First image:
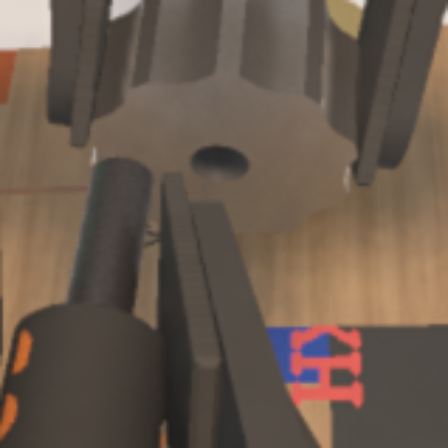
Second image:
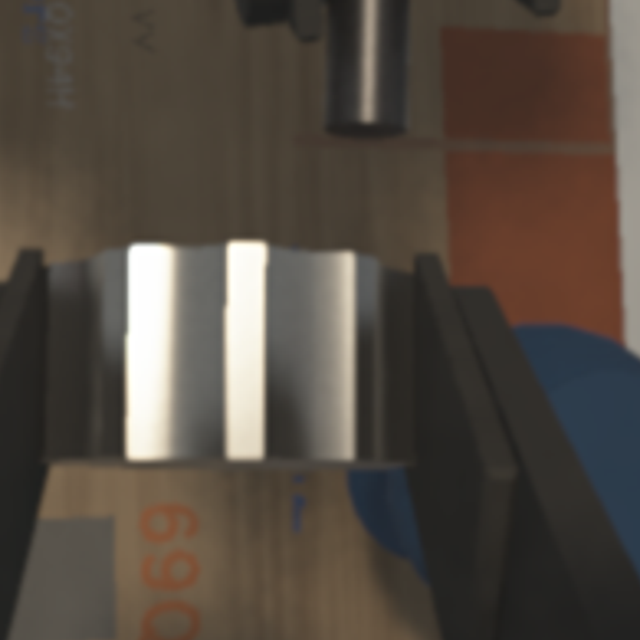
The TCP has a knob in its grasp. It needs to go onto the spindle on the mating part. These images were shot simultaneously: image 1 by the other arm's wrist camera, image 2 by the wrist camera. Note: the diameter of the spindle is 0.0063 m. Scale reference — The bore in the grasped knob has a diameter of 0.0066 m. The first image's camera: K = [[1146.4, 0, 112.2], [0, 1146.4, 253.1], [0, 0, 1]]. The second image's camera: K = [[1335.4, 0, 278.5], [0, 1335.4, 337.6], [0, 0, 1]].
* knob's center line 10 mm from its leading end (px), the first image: [226, 94]
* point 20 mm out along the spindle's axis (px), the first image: [147, 40]
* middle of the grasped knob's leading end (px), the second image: [229, 280]
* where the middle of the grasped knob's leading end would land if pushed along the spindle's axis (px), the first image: [210, 241]
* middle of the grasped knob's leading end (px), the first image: [219, 163]
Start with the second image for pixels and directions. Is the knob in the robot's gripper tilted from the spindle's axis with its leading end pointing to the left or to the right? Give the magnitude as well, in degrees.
left, 1.3 deg
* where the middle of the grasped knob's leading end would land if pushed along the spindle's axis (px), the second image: [233, 146]
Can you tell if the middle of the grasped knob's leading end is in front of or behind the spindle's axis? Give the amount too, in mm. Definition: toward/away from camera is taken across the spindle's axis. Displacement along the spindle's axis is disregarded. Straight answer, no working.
behind, 7.7 mm
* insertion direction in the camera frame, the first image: [-0.14, 0.80, -0.59]
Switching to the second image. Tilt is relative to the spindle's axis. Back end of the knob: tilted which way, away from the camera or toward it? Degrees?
Toward the camera, 4.5°
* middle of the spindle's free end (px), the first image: [122, 178]
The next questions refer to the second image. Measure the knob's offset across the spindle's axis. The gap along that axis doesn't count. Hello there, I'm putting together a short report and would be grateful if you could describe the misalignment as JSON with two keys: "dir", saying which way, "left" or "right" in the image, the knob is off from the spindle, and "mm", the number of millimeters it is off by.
{"dir": "left", "mm": 10.2}
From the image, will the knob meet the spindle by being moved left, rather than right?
No
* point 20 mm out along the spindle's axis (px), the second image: [358, 397]
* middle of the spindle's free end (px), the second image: [365, 130]
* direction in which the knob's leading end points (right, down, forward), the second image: [0.01, -0.99, 0.13]
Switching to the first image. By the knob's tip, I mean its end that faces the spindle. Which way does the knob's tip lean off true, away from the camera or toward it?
Away
